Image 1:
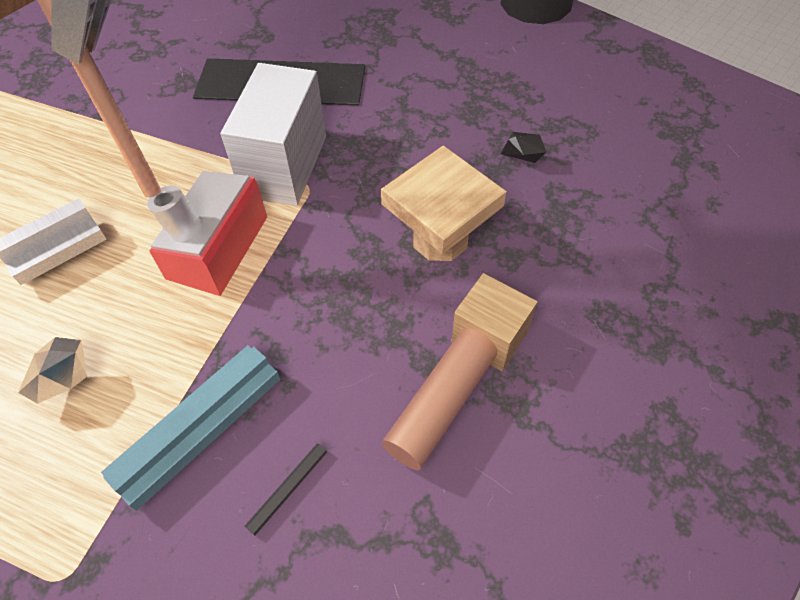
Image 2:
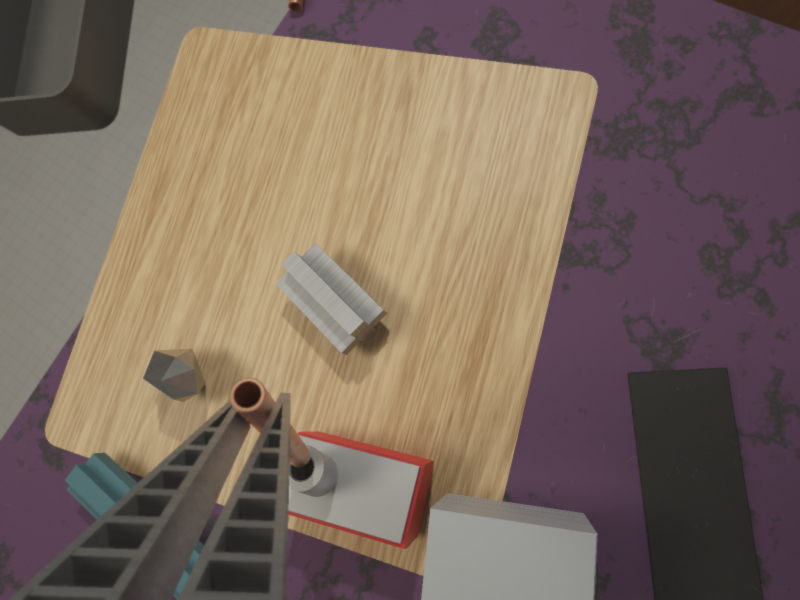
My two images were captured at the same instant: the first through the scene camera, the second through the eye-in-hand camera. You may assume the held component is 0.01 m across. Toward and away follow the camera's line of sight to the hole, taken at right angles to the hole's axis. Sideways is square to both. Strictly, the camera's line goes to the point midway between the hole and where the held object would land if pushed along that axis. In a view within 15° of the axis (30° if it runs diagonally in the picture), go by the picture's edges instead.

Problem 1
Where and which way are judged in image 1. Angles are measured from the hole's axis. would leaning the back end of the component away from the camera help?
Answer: no

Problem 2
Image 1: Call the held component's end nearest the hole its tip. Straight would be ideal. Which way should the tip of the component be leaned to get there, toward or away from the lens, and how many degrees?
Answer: Away from the lens, 8°

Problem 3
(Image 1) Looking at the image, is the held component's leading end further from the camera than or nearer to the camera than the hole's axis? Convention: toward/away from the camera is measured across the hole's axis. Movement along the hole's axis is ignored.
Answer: Further
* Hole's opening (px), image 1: (164, 198)
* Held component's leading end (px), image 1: (152, 192)
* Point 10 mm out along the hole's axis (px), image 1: (155, 185)
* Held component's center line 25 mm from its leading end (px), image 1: (132, 154)
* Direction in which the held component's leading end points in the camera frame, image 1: [0.19, 0.72, 0.67]
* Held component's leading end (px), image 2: (299, 455)
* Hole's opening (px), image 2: (301, 467)
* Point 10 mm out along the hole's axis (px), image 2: (294, 464)
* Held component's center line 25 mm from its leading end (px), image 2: (291, 446)
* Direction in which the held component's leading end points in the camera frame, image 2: [-0.03, 0.40, 0.91]
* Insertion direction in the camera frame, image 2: [0.15, 0.40, 0.90]
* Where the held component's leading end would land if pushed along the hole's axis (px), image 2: (302, 457)
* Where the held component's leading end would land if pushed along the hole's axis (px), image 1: (157, 198)
